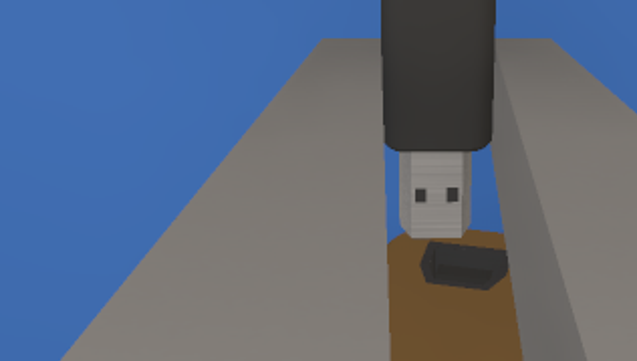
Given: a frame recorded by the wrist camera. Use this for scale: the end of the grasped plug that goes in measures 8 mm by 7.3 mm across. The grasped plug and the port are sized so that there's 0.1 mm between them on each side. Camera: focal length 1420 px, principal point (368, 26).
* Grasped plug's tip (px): (434, 222)
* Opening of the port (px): (464, 266)
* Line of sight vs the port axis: 60°
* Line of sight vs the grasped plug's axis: 59°
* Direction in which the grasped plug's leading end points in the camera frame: [0.01, 0.92, 0.40]
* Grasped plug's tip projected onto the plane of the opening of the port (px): (433, 276)

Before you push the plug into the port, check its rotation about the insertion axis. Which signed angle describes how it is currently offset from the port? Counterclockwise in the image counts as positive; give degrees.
+14°

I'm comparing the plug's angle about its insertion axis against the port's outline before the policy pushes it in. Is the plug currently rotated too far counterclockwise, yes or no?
Yes.

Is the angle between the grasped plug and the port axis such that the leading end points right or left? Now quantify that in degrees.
0°

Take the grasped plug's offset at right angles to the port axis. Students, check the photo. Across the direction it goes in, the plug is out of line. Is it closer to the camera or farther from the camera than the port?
Closer

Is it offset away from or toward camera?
Toward
